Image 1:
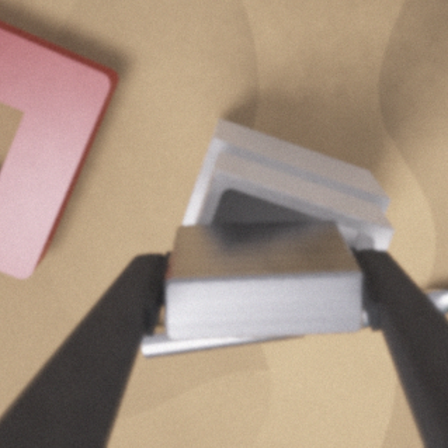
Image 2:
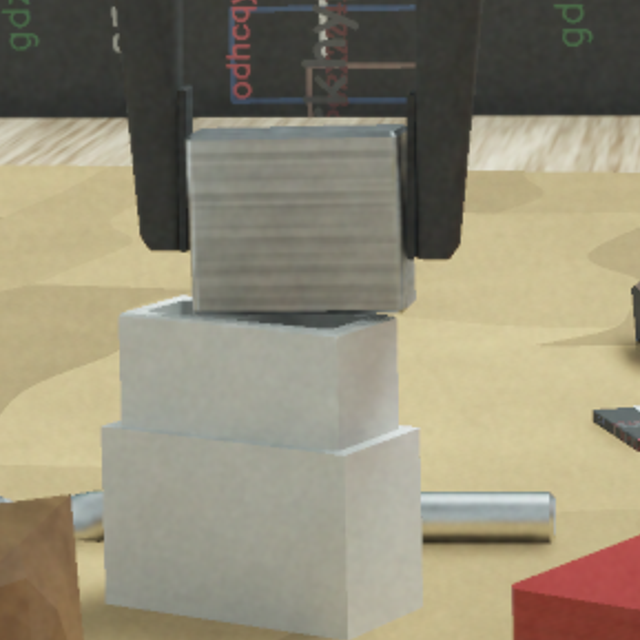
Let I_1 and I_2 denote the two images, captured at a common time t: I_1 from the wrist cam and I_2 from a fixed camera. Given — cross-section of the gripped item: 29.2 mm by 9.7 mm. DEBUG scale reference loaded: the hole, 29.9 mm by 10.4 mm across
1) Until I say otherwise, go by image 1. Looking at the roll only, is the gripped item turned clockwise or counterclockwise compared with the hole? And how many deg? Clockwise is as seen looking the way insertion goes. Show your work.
Across its leading end, its midline runs from [180, 249] to [334, 243]
Matched to the hole, that would run from [184, 222] to [329, 269]
So it's rolled about 21° counterclockwise
Final answer: Counterclockwise, 21 degrees

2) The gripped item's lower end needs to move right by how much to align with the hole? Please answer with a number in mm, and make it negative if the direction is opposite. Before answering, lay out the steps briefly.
Leading end at [257, 246], hole at [292, 238]
Gap along the axis ≈ 0.6 mm
Pushed straight in, it lands at [257, 245]
Its miss has a component of 35.3 px left
Scale that way ≈ 5.49 px/mm
Offset = 35.3 / 5.49 = 6.4 mm
Final answer: 6.4

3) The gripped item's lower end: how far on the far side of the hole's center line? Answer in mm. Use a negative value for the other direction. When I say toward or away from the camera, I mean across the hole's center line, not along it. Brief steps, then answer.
Image 1: leading end at [257, 246], hole at [292, 238]
Image 2: leading end at [304, 309], hole at [256, 314]
Let g be the gap along the axis, d the offset away from image 1's camera, and s the offset to the right in image 1
s ≈ -6.4 mm
In image 1 it looks 0.2 mm out along the axis: 0.35 g + 0.93 d + 0.07 s = 0.2
In image 2 it looks 0.5 mm out along the axis: 0.98 g + 0.18 d + 0.02 s = 0.5
Solving: g = 0.6 mm, d = 0.5 mm
Final answer: 0.5

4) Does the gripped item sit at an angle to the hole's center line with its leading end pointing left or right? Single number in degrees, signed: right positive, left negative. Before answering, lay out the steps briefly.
Leading end at [257, 246]
20 mm back along its center line: [263, 295]
If it were straight, that would be at [260, 294]
The difference has a component of 3.3 px right
At about 6.62 px/mm, that's 3.3 / 6.62 = 0.5 mm
Its tail end leans asin(0.5 / 20) = 1° that way, so its leading end points left
Final answer: -1
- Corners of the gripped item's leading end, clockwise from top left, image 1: [179, 226], [334, 221], [334, 265], [181, 271]
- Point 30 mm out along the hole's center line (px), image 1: [307, 314]
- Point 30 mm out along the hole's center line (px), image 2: [251, 92]
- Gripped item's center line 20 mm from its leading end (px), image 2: [297, 161]
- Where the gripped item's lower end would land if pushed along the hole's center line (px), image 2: [304, 313]
